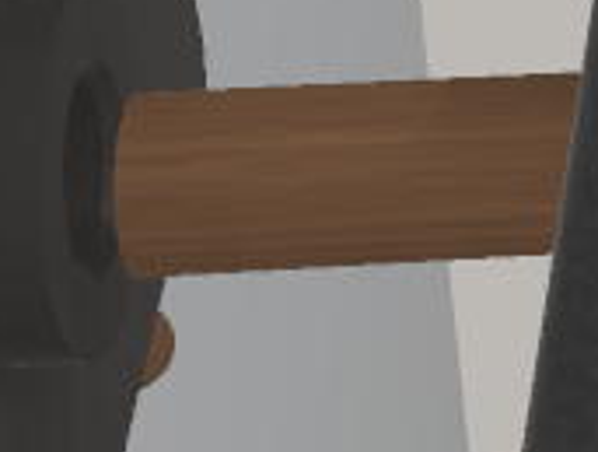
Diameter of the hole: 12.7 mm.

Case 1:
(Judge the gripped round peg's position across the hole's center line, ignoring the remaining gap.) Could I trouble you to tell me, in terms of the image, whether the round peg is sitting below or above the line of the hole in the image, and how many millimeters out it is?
Below, 1.3 mm
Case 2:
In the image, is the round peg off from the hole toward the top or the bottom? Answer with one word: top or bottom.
bottom
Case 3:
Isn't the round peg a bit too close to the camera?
Yes
